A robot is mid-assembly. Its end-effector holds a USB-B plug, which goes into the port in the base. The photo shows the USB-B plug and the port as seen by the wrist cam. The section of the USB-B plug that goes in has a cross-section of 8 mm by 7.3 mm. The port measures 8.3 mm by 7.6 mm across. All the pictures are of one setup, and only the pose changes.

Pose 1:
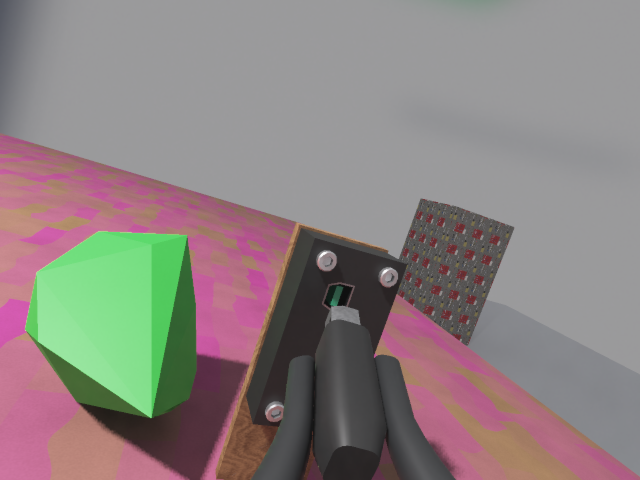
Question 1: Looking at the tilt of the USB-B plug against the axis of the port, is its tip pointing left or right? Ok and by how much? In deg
Right, 18°
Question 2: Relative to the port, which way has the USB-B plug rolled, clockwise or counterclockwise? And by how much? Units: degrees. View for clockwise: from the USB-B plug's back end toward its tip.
Counterclockwise, 3°
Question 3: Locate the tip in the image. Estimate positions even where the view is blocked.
(340, 318)
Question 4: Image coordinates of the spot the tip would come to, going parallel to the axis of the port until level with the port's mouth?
(326, 302)
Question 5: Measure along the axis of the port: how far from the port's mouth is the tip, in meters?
0.0120 m

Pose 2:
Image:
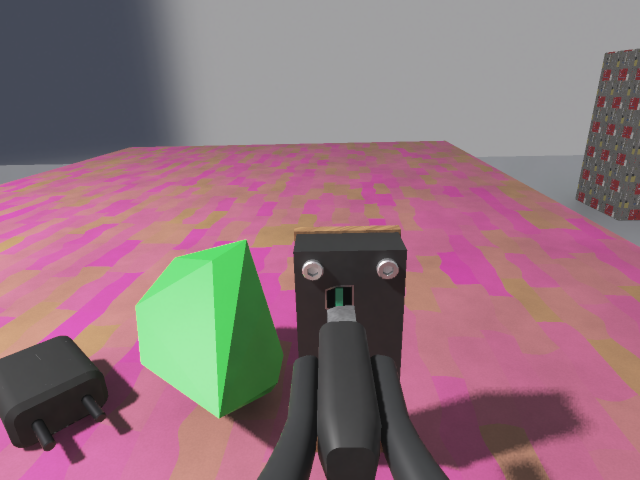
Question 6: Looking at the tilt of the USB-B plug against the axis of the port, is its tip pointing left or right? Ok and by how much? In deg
0°
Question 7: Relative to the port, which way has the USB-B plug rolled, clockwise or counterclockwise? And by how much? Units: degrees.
0°
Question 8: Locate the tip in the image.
(340, 318)
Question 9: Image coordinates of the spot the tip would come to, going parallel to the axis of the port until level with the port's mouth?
(339, 299)
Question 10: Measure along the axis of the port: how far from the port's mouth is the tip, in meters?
0.0106 m

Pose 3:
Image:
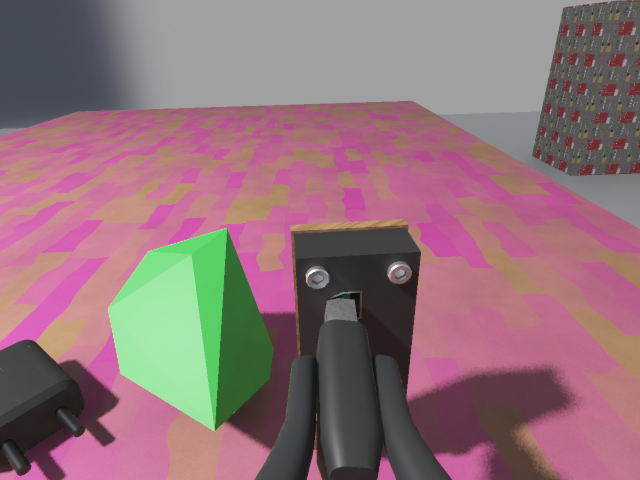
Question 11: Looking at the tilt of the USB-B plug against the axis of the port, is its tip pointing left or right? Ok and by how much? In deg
Right, 5°
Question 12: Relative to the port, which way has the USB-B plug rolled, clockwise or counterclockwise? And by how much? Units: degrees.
Clockwise, 8°
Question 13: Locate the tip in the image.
(338, 309)
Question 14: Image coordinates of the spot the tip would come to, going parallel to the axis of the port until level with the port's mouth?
(338, 308)
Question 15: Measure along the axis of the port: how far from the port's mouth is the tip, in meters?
0.0005 m

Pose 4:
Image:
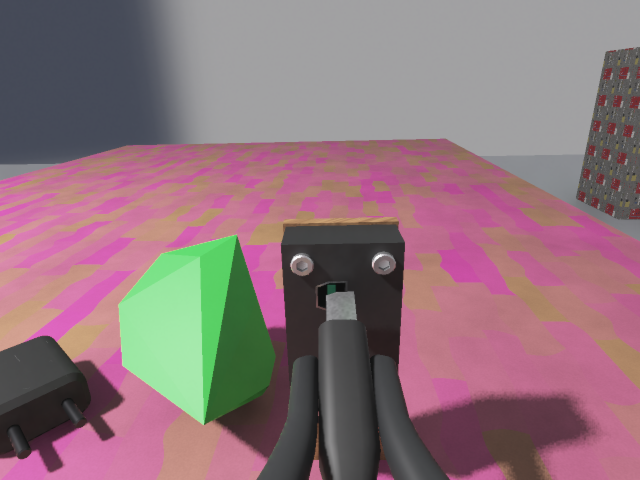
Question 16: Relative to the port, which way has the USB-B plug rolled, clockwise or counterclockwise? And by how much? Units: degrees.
0°
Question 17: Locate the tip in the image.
(339, 302)
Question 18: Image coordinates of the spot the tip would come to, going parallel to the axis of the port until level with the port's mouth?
(339, 296)
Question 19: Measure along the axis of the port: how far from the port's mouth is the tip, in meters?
0.0029 m

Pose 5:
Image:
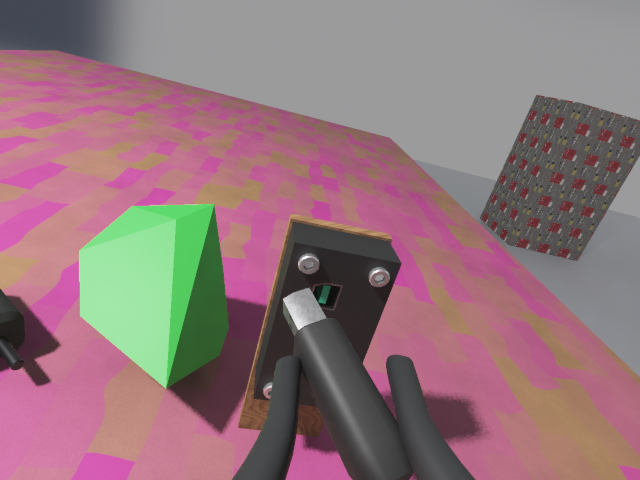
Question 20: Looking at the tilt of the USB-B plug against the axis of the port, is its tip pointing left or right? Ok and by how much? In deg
Left, 18°
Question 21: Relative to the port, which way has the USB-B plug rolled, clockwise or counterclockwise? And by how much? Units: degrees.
Counterclockwise, 16°
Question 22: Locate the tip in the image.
(295, 301)
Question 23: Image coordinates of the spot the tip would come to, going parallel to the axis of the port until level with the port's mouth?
(293, 274)
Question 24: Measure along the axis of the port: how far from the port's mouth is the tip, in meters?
0.0137 m

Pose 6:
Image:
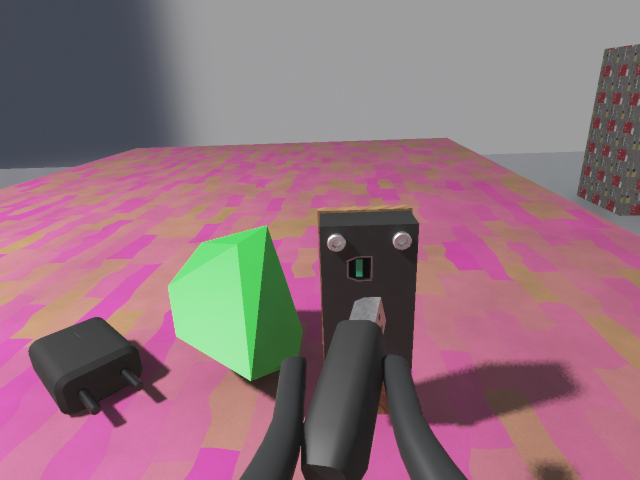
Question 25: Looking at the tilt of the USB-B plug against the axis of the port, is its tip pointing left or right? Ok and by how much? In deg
Right, 17°
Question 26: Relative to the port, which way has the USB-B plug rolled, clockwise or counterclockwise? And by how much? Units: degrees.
Counterclockwise, 11°
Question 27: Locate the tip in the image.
(370, 308)
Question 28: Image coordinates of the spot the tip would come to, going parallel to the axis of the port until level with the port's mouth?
(360, 263)
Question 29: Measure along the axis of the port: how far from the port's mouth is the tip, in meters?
0.0300 m

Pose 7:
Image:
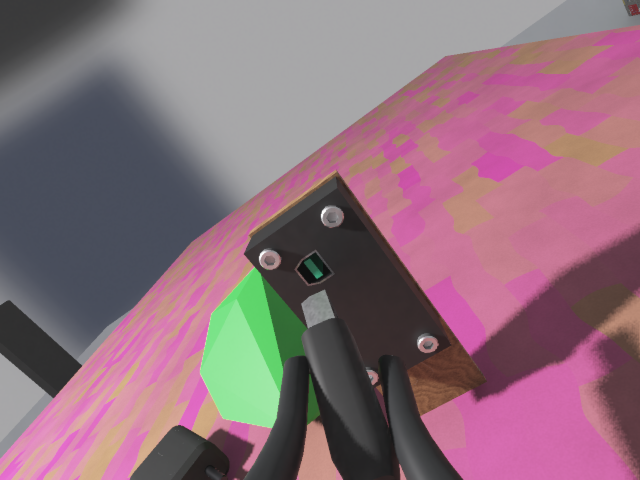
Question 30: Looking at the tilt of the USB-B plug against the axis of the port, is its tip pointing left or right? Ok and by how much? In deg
Left, 14°
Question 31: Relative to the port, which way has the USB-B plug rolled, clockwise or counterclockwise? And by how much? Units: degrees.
Clockwise, 13°
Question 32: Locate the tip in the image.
(317, 303)
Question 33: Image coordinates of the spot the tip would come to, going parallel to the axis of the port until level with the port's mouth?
(317, 286)
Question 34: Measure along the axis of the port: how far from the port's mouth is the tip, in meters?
0.0101 m

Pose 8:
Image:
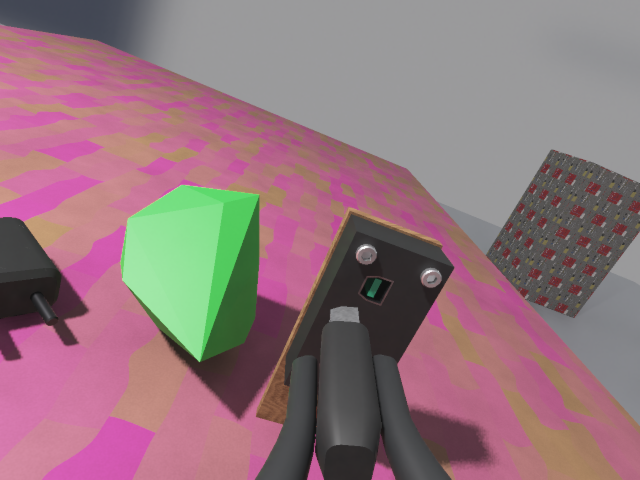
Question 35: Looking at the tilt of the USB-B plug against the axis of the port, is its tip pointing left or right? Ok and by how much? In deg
Right, 3°
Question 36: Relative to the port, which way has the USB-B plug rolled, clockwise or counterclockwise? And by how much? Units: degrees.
Counterclockwise, 19°
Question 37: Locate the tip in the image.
(343, 318)
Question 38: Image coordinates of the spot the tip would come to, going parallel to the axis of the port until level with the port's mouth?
(339, 292)
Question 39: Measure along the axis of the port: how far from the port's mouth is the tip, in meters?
0.0144 m
